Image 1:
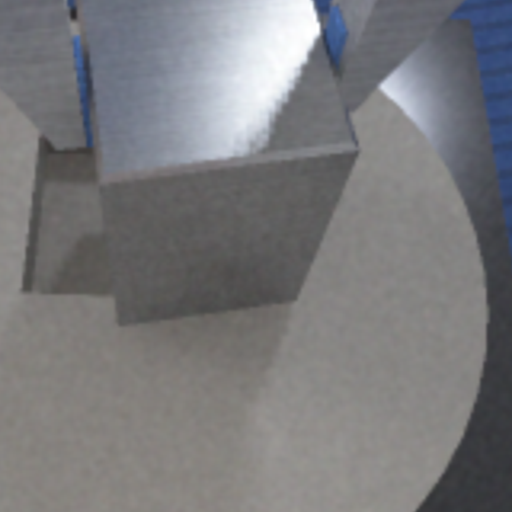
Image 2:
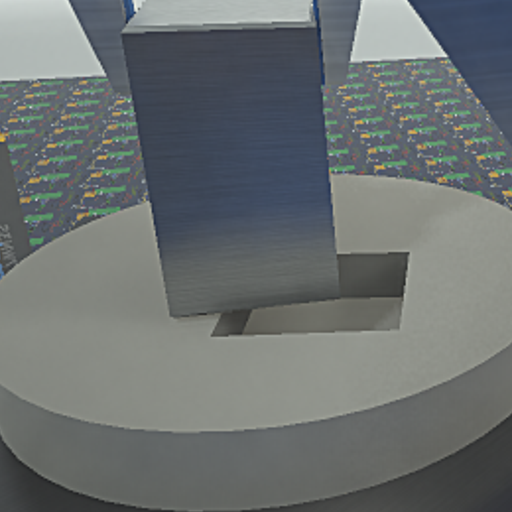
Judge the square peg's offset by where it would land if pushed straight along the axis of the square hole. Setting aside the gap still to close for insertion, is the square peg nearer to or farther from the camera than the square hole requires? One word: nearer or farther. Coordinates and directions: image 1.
nearer
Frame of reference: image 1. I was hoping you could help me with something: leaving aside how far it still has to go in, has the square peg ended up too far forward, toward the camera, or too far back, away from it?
forward
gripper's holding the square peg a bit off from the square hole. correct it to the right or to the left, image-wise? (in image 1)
to the left
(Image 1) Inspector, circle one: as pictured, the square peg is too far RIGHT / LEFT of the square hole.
Right
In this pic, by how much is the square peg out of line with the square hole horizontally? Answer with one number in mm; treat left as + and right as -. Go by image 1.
-16 mm
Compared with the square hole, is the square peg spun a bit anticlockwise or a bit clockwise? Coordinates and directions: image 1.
anticlockwise
